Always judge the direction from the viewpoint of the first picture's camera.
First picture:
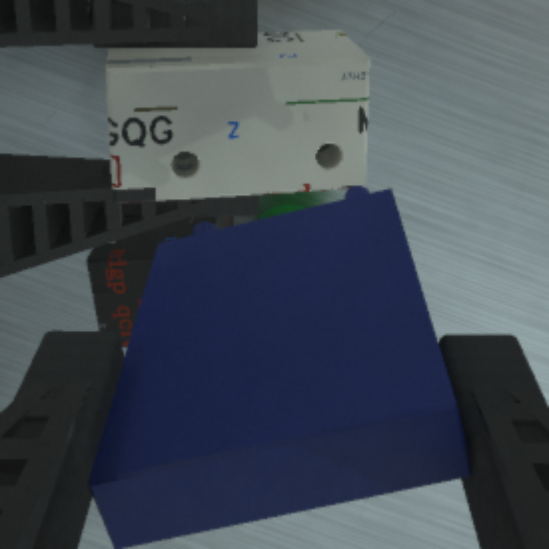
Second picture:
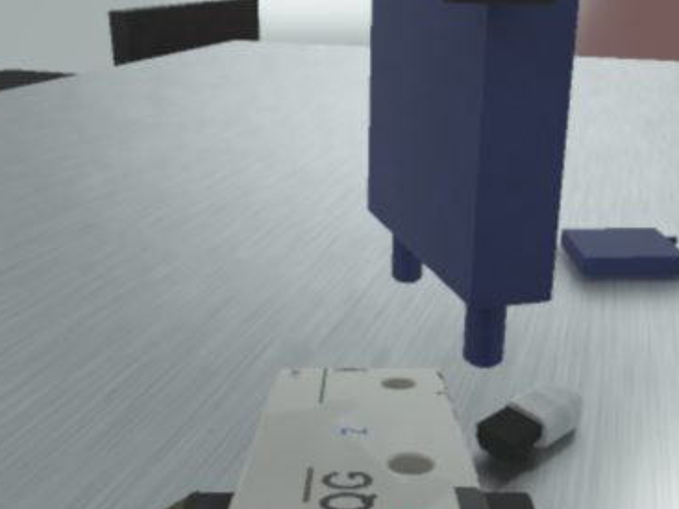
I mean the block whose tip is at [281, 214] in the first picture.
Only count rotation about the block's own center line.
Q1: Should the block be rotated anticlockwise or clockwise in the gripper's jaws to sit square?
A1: clockwise
